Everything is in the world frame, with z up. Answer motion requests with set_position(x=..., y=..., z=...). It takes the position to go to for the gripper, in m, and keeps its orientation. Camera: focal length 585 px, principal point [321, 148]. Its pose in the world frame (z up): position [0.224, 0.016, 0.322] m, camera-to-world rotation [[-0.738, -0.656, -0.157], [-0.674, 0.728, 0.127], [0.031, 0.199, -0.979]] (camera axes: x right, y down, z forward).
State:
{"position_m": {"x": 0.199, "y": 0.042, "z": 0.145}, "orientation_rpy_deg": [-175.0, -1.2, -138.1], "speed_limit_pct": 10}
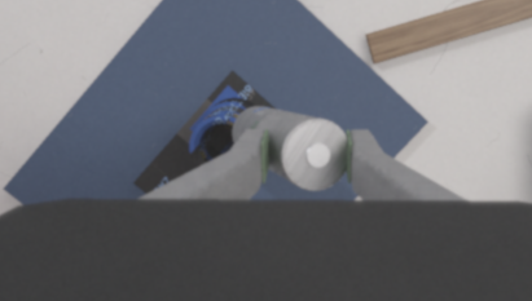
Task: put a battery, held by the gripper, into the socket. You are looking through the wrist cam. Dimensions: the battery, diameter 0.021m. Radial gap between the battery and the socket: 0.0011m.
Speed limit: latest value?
10%

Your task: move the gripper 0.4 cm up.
set_position(x=0.199, y=0.042, z=0.149)

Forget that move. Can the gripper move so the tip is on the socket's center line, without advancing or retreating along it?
set_position(x=0.204, y=0.068, z=0.145)
